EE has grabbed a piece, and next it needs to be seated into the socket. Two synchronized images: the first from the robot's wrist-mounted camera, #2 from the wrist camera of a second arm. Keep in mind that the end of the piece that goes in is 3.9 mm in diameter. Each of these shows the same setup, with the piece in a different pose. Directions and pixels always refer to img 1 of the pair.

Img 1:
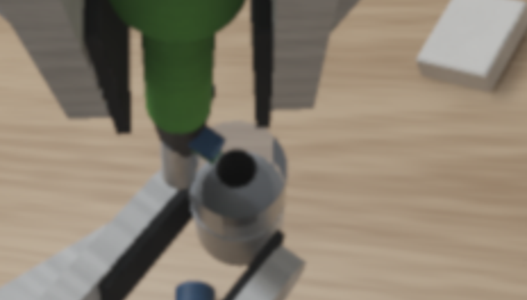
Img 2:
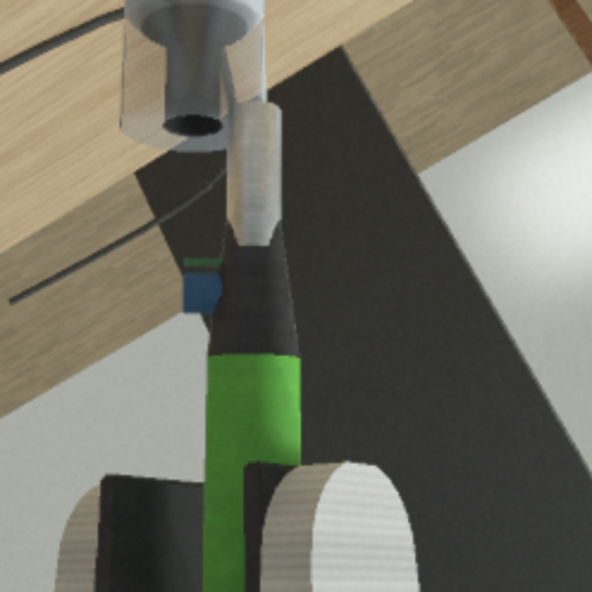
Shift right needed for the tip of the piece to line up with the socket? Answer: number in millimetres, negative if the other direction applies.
+6.4

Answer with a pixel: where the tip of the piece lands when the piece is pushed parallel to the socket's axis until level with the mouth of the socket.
[179, 174]

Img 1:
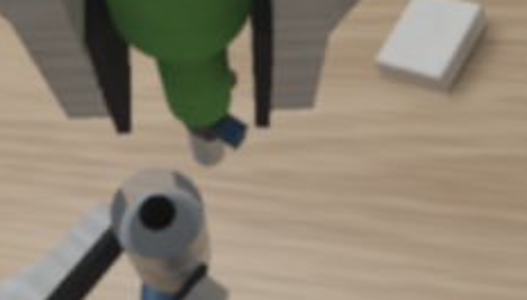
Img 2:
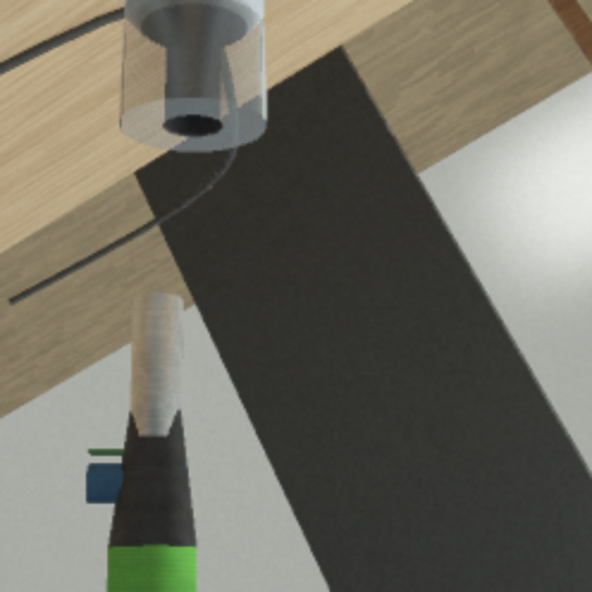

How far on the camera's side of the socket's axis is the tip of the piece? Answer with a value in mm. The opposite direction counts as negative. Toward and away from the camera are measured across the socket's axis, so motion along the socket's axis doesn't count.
-2.4

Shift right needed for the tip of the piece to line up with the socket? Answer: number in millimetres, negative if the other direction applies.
-7.5

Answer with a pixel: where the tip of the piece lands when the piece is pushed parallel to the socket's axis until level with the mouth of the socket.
[212, 179]

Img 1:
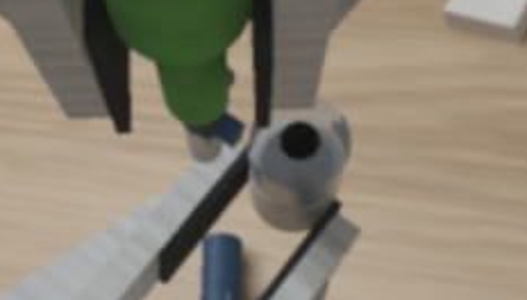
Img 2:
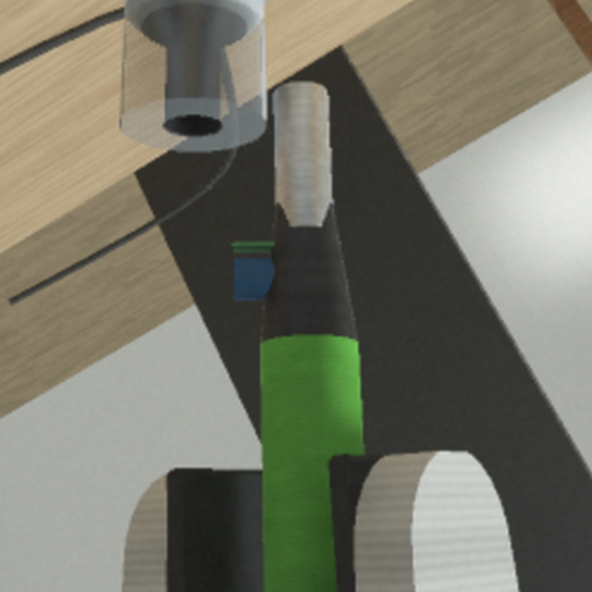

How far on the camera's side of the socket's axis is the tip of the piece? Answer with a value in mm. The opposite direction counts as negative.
+0.6

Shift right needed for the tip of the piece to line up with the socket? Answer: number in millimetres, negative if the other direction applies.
+10.6

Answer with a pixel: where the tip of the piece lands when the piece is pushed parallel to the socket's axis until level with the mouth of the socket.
[205, 147]
